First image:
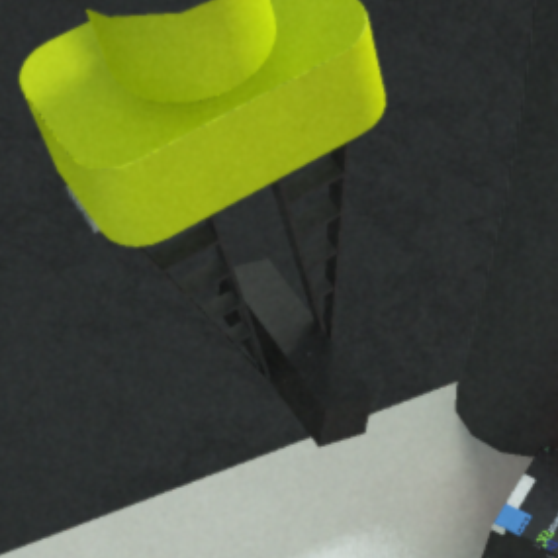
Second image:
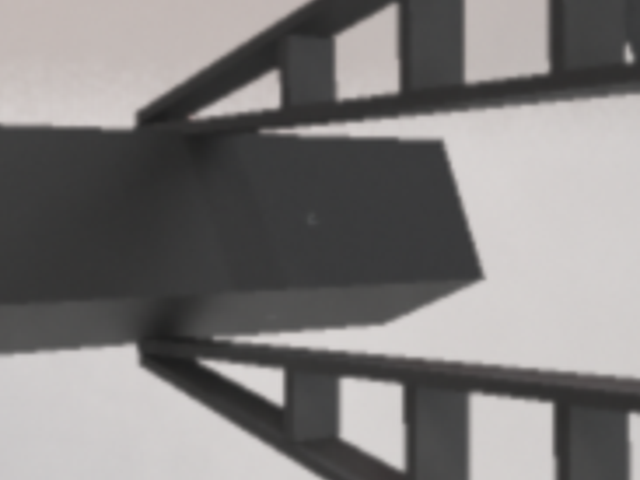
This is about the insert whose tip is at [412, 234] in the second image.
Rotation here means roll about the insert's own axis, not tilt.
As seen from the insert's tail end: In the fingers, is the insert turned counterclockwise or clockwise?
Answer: counterclockwise
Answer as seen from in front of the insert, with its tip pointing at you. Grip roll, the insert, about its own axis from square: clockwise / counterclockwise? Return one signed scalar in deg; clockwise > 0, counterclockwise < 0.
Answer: +21
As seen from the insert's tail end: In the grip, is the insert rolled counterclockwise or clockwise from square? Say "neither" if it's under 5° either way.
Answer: counterclockwise
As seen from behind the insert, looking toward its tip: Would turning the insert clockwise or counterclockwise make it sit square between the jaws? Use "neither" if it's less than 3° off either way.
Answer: clockwise
